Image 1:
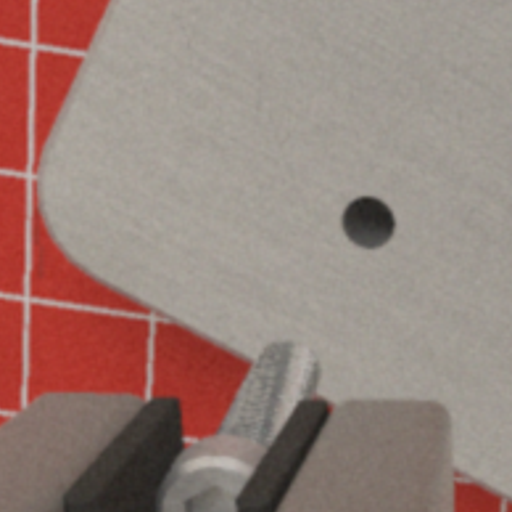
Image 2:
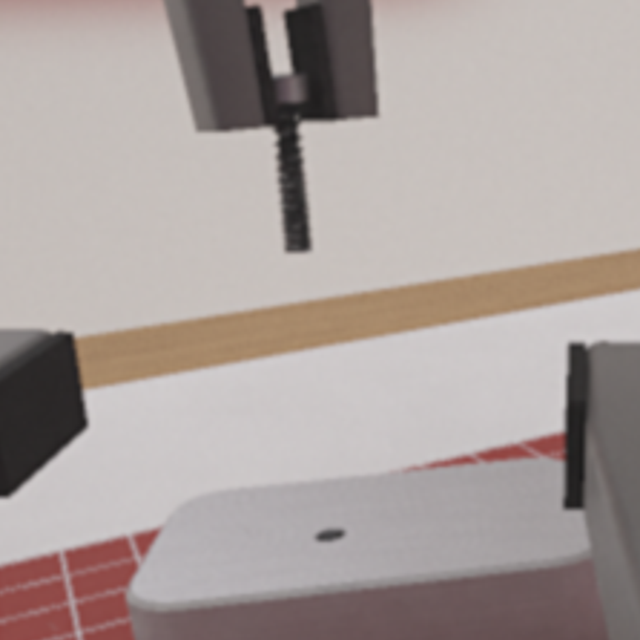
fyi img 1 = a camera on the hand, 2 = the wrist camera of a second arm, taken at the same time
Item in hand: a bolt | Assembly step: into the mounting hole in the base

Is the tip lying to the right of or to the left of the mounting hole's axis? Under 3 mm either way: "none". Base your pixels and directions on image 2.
none
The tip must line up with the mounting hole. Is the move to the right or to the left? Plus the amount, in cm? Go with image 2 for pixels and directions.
left, 0.1 cm
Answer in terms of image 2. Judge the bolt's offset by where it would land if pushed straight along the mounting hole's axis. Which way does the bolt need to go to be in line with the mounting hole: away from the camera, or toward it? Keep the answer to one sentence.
It needs to go toward the camera.
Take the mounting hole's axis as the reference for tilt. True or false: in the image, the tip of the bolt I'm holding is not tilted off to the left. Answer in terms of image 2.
False
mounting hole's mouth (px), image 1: (368, 222)
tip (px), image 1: (288, 369)
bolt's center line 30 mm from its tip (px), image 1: (226, 501)
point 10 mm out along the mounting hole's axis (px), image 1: (356, 242)
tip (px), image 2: (298, 251)
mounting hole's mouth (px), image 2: (330, 535)
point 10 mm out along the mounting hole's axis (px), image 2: (324, 491)
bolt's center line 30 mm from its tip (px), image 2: (283, 91)
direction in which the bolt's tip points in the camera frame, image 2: [0.02, 0.96, 0.29]
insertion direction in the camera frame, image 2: [0.05, 0.95, 0.29]
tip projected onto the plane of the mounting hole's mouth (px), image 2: (335, 532)
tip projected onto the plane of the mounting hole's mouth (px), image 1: (381, 217)
